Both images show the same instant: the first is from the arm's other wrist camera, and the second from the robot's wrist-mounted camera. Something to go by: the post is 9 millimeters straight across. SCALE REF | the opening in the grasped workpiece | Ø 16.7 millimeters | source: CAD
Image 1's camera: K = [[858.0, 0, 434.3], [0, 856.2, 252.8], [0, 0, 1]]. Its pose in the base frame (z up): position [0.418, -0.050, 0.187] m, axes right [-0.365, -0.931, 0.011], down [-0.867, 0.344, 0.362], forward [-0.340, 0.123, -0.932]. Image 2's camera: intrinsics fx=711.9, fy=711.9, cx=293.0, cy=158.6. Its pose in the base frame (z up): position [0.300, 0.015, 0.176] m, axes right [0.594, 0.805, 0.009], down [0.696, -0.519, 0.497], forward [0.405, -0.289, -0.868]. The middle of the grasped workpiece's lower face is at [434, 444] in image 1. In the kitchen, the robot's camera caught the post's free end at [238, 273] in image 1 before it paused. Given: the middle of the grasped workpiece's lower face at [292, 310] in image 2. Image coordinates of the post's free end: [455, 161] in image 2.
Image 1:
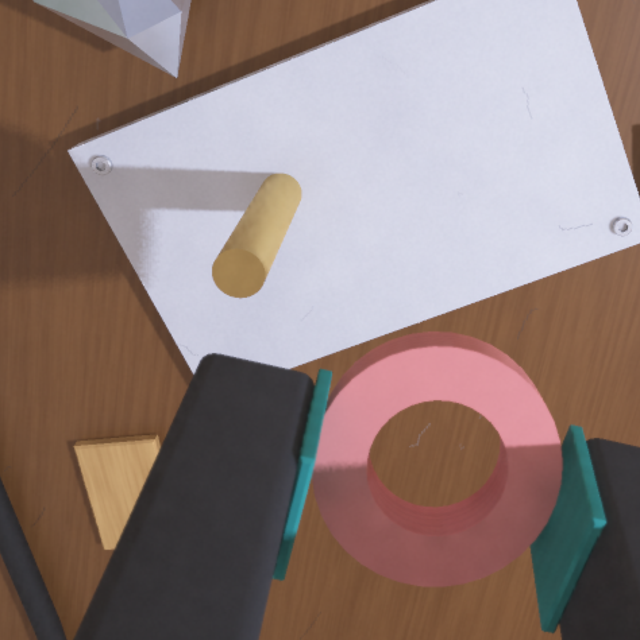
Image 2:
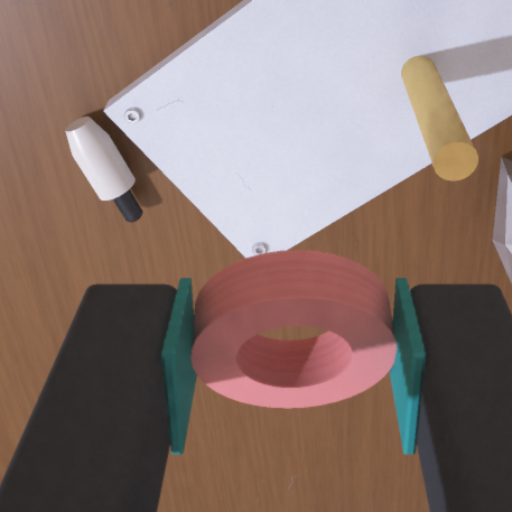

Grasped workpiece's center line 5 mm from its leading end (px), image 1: [436, 458]
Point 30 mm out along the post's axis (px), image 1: [193, 358]
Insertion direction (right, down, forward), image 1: [-0.01, -0.36, 0.93]
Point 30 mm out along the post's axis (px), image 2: [493, 253]
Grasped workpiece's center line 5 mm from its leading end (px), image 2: [293, 338]
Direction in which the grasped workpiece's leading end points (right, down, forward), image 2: [-0.04, -0.69, 0.72]
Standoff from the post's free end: 41.1 mm
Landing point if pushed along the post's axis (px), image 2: [290, 171]
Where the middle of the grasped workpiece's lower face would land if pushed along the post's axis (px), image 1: [432, 308]
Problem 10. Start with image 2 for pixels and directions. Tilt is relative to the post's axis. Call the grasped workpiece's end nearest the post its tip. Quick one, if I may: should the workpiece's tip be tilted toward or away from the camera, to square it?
Away
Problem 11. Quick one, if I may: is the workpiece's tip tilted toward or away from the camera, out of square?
Toward
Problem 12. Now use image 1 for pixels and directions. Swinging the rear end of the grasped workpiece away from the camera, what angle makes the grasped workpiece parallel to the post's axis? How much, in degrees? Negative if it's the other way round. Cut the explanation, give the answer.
14
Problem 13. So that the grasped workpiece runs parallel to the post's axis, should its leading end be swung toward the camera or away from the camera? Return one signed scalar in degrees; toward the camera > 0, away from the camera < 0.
14
